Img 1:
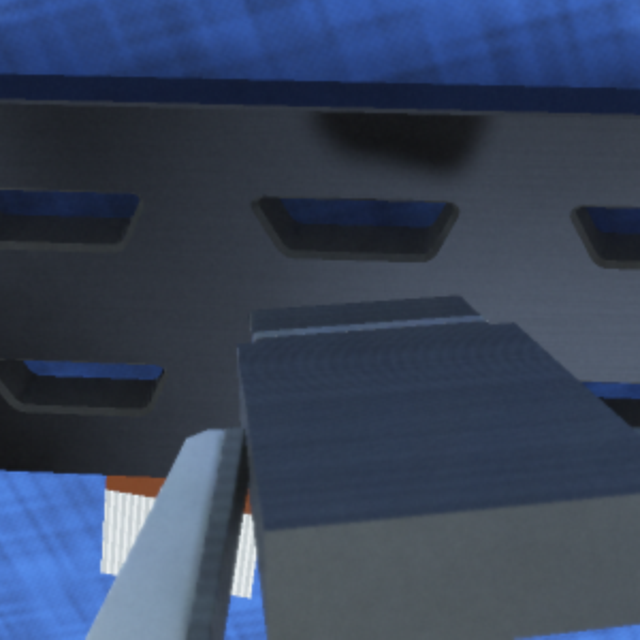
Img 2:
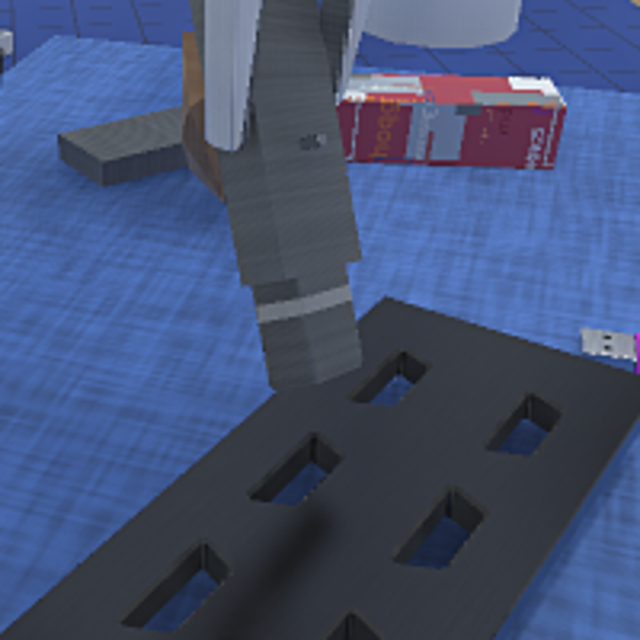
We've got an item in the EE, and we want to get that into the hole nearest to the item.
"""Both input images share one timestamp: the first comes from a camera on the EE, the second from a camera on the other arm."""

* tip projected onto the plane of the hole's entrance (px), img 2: (311,465)
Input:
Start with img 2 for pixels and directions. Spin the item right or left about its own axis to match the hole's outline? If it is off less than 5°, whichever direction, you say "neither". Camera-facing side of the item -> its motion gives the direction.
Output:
neither
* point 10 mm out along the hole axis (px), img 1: (345,276)
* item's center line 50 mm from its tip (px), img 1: (433,474)
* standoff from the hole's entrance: 20.2 mm
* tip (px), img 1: (357,334)
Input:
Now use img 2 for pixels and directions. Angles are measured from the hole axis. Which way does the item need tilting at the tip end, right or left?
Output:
Left
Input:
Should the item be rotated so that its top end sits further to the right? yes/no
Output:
yes
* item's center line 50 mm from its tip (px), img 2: (273,99)
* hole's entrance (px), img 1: (355,229)
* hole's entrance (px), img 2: (301,470)
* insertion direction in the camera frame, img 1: [0.07, -0.50, 0.87]
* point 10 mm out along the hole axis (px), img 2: (306,427)
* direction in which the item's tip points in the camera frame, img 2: [0.20, 0.98, 0.09]
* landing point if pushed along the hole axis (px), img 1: (376,235)
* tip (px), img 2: (322,376)
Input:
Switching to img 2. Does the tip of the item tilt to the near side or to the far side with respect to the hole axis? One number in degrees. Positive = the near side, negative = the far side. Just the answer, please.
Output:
25
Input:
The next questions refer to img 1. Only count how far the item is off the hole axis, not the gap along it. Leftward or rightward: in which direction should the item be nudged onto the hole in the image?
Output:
Leftward
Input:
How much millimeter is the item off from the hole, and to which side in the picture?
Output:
2.8 mm to the right
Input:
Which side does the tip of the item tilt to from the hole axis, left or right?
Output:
left
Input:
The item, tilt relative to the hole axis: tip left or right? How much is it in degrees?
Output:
left, 9°
